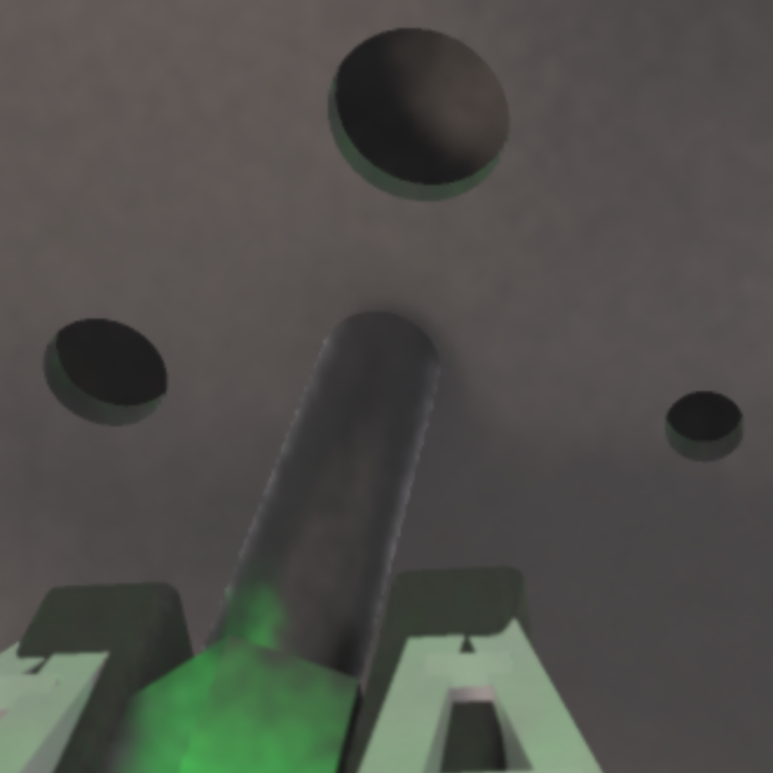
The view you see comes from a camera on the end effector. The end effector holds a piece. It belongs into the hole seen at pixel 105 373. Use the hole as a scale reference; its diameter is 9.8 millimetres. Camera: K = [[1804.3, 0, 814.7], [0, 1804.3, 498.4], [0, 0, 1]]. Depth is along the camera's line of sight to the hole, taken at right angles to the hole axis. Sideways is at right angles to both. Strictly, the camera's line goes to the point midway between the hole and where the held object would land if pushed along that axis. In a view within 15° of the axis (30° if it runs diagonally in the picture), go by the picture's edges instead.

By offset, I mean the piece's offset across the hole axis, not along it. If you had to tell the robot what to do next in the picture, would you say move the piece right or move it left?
I'd say move it left.
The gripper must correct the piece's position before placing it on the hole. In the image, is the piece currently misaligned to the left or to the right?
To the right
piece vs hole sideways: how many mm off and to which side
19 mm, right
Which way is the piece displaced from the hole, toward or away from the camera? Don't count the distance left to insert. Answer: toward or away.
toward
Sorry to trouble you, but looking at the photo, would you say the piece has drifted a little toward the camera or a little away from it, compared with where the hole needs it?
toward
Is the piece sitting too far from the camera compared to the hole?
No
